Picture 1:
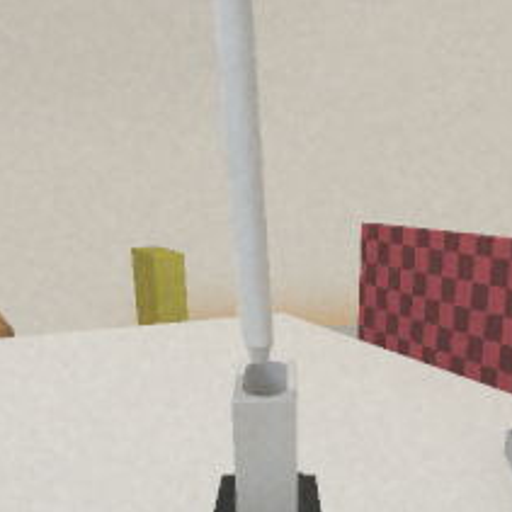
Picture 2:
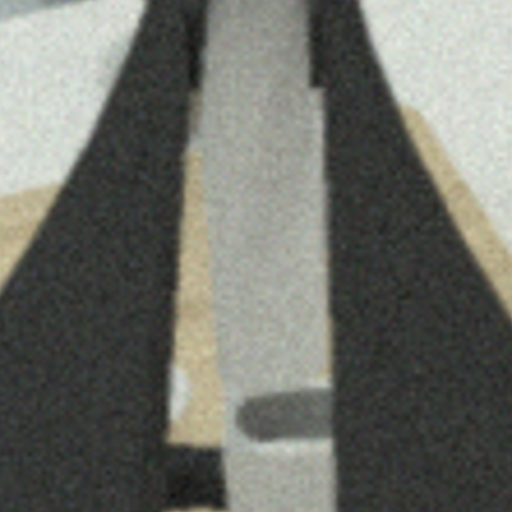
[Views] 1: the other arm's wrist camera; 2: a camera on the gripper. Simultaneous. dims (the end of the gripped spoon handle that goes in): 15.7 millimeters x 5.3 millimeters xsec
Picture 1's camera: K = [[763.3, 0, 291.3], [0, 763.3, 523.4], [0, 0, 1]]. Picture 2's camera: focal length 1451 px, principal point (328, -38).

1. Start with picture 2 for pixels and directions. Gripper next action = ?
Swing the gripped spoon handle's tail end 2 degrees to the left and 2 degrees toward the viewer, pivoting on its leading end. Twist it 8 degrees clockwise, as seen from its tail end. Shift the gripped spoon handle 3.5 mm to the right and 1.6 mm toward the viewer. Then slide it straight in.
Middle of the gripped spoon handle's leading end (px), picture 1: (257, 355)
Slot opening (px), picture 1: (265, 377)
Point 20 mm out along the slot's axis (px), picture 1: (263, 275)
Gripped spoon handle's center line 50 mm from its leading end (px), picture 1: (235, 46)
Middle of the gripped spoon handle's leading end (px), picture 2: (273, 384)
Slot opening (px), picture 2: (300, 414)
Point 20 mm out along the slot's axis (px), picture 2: (293, 330)
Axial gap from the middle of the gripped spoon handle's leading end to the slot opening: 5.9 mm
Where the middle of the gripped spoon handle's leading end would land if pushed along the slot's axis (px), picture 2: (275, 407)
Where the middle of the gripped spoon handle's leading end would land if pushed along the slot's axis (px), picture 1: (258, 384)
